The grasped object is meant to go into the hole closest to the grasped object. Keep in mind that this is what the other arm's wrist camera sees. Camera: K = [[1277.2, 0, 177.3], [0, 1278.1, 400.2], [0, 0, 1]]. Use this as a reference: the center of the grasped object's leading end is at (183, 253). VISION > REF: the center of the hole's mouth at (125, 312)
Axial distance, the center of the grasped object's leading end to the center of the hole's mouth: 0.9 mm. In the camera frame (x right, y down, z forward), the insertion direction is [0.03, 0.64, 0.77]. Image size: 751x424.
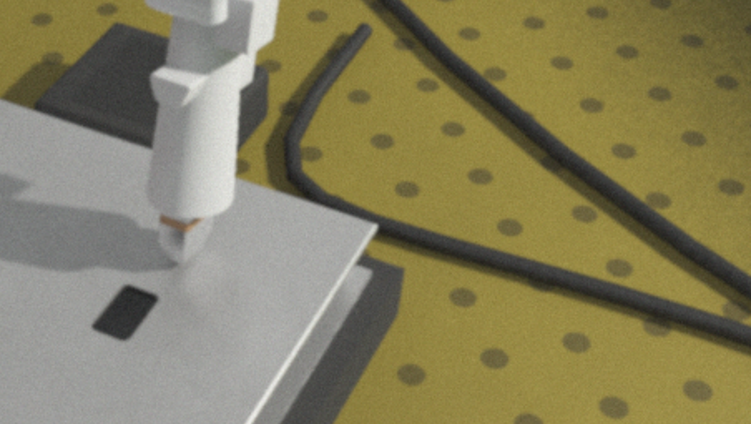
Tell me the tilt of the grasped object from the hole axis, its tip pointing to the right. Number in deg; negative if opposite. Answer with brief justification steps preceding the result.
Tip at (183, 253)
30 mm back along its center line: (198, 107)
If it were straight, that would be at (178, 125)
The difference has a component of 22.1 px to the right
At about 5.8 px/mm, that's 22.1 / 5.8 = 3.8 mm
Its rear end leans asin(3.8 / 30) = 7° that way, so its tip points to the left
=> -7
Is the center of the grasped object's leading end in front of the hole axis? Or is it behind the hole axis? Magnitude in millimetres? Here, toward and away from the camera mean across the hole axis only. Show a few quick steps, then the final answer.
Tip at (183, 253), hole at (125, 312)
Gap along the axis ≈ 0.9 mm
Pushed straight in, it lands at (183, 256)
Its miss has a component of 51.6 px away from the viewer
Scale that way ≈ 3.83 px/mm
Offset = 51.6 / 3.83 = 13.5 mm
=> Behind, 13.5 mm
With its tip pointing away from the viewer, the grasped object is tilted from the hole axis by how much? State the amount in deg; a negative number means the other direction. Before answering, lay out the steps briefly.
Tip at (183, 253)
30 mm back along its center line: (198, 107)
If it were straight, that would be at (178, 125)
The difference has a component of 21.0 px away from the viewer
At about 3.66 px/mm, that's 21.0 / 3.66 = 5.7 mm
Its rear end leans asin(5.7 / 30) = 11° that way, so its tip points toward the viewer
=> -11
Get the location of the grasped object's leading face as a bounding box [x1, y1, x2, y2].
[165, 242, 200, 264]
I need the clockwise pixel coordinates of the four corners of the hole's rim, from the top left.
(124, 283), (160, 296), (126, 341), (90, 327)
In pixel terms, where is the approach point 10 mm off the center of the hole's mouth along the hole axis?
(122, 273)
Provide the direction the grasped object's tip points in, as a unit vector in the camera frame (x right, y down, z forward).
[-0.09, 0.77, 0.63]
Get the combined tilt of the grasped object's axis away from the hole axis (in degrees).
13°
